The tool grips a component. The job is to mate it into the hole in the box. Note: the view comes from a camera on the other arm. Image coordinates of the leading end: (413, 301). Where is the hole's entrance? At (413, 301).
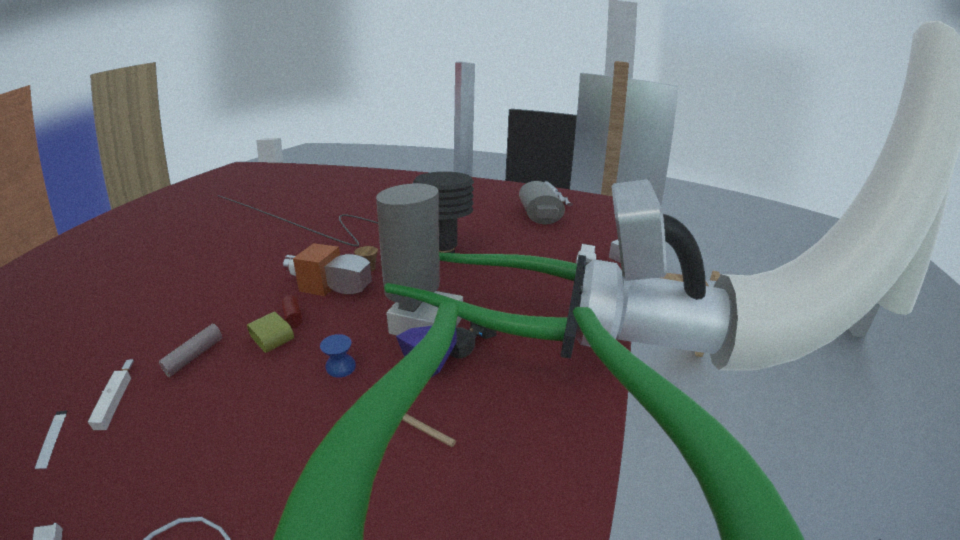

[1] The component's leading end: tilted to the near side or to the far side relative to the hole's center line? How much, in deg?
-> 0 degrees

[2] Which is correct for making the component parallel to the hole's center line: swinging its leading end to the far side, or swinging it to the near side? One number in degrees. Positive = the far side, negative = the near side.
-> 0

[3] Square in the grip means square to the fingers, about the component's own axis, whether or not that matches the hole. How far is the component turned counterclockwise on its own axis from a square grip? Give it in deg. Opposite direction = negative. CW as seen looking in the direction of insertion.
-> 0

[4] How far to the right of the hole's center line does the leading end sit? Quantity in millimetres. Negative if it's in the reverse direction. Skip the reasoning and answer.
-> 0.0

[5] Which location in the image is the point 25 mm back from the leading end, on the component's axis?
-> (411, 270)

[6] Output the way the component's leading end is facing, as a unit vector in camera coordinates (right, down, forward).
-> [-0.03, 0.89, 0.46]

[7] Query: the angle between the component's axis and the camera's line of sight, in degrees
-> 58

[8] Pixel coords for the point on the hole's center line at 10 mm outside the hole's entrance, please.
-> (412, 289)

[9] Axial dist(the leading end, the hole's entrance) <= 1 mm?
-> yes

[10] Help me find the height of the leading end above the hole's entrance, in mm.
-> 0.2

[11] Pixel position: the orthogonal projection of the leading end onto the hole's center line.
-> (413, 301)
